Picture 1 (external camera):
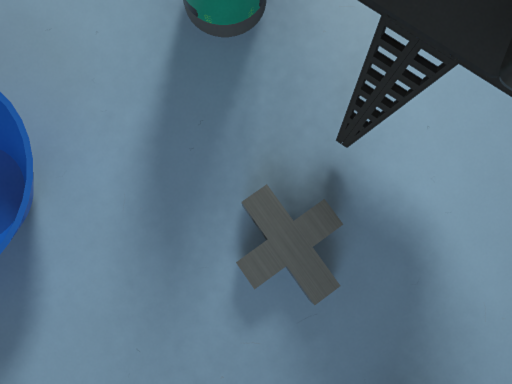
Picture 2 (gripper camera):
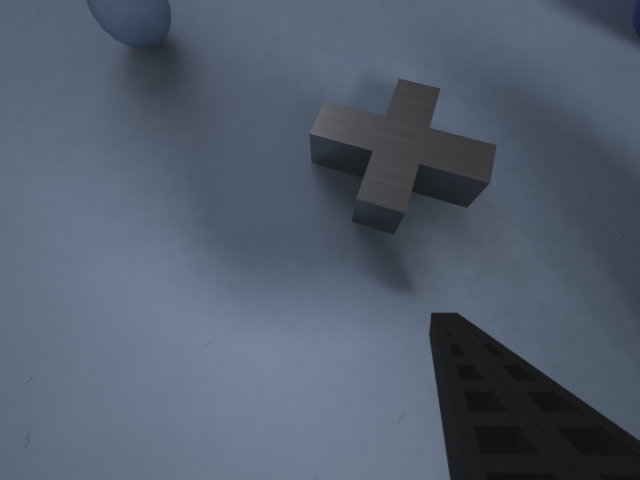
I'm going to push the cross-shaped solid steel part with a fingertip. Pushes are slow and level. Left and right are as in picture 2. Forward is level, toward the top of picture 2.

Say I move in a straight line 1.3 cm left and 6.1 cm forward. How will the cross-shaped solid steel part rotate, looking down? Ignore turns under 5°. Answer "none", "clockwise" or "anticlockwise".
clockwise

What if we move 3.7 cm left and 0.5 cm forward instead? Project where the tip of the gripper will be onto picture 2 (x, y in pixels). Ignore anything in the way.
(339, 308)
